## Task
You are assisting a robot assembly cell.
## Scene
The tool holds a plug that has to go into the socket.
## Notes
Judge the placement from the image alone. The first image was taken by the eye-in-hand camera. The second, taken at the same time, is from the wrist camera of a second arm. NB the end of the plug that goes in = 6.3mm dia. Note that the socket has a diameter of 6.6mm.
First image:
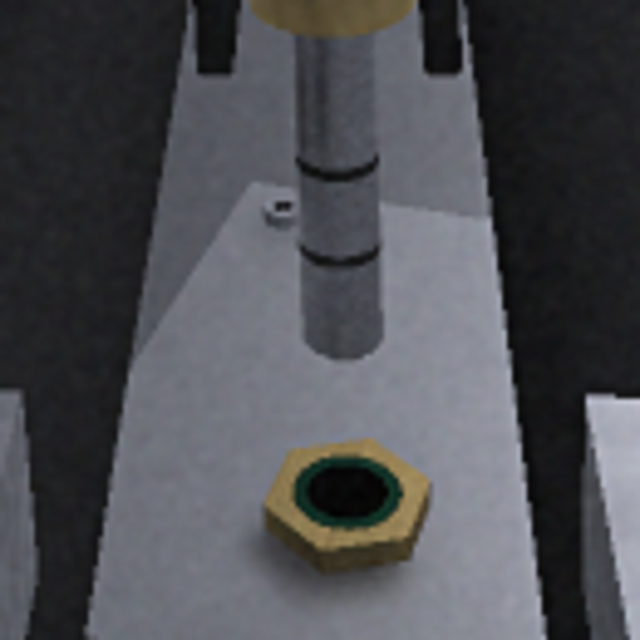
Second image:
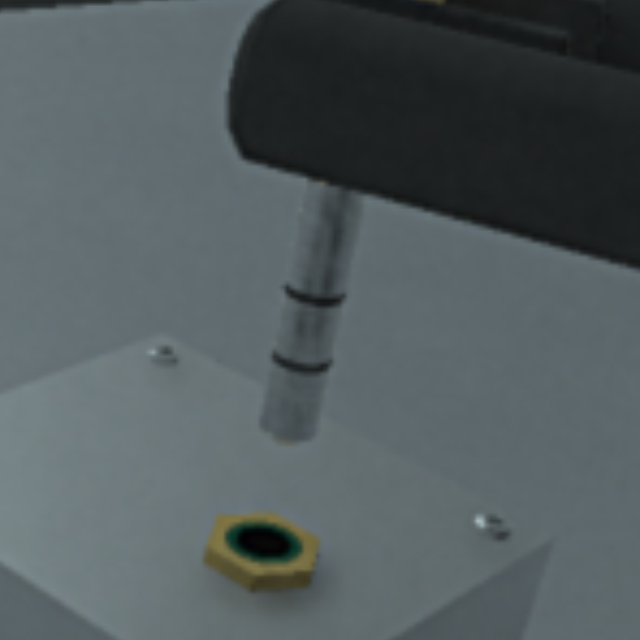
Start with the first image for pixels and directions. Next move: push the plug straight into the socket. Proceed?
Yes. It's lined up and straight, so guide it straight in.
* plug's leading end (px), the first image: x=343, y=344
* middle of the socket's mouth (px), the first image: x=347, y=491
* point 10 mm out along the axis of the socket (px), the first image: x=343, y=387
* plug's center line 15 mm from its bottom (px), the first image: x=337, y=177
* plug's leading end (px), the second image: x=286, y=434
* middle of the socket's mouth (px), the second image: x=263, y=542
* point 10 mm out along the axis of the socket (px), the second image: x=279, y=466
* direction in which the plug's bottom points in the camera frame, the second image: [-0.10, 0.81, 0.58]
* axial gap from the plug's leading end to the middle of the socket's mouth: 13.9 mm
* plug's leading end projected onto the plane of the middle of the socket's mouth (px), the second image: x=264, y=542
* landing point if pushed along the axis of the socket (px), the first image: x=348, y=492
